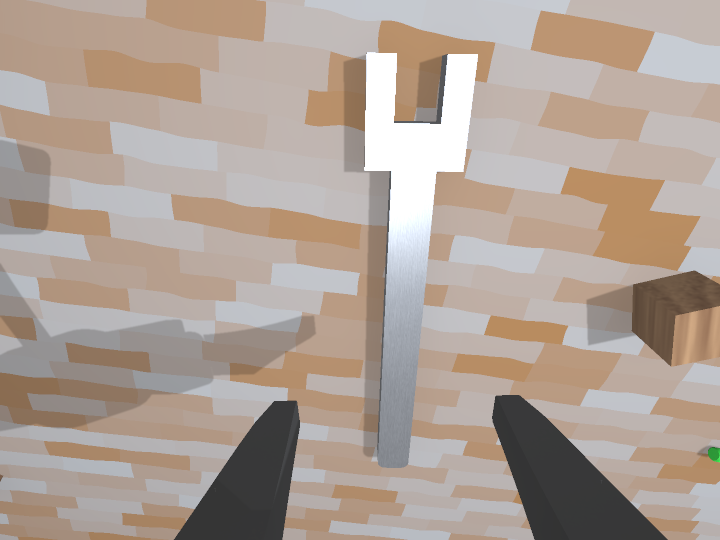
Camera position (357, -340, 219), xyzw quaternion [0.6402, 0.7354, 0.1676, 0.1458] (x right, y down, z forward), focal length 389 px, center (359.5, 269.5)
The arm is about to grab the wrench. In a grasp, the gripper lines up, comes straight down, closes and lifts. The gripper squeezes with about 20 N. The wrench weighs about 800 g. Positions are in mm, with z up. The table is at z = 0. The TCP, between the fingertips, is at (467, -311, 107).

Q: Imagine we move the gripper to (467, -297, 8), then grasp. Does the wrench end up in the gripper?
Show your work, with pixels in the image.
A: Open fingertips: (343, 291) and (465, 288)
Their height above the table: 8 mm
Way in: clear.
The fingers overlap it by 6 mm from their tips.
Width at the pads: 23 mm
Once gripped, the pads press on it head-on.
Weight: about 800 g
Center of mass: (404, 289), 0 mm horizontally from the middle of where it's gripped
The pads can hold that.
Answer: Yes.

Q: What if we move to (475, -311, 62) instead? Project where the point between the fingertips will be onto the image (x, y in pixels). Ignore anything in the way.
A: (385, 353)

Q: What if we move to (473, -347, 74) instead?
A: (309, 357)

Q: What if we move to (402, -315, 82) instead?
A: (409, 227)

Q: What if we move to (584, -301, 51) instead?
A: (372, 479)
